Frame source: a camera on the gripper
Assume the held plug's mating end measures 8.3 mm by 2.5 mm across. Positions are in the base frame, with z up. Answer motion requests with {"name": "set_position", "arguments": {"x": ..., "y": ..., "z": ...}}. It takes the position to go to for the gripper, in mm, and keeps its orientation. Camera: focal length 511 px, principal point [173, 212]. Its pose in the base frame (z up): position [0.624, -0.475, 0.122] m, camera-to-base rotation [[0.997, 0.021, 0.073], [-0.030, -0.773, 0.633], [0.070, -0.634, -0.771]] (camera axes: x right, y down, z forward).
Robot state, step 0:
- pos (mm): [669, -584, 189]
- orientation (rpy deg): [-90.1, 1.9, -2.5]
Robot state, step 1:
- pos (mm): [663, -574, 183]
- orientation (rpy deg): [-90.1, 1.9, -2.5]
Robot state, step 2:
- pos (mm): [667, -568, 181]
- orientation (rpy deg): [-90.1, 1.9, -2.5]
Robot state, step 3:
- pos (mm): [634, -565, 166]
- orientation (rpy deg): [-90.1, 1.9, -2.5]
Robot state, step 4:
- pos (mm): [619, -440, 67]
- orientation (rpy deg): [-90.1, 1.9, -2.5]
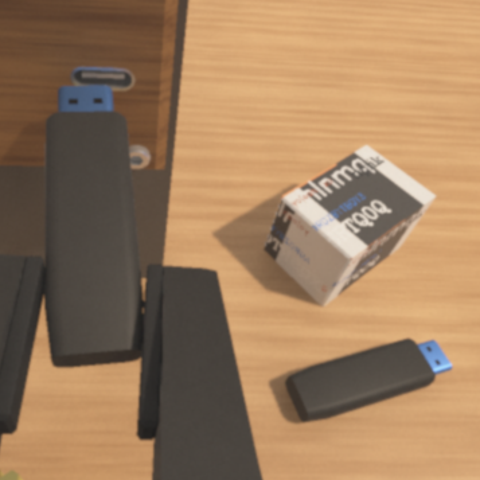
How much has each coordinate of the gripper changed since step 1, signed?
[-44, 134, -116]
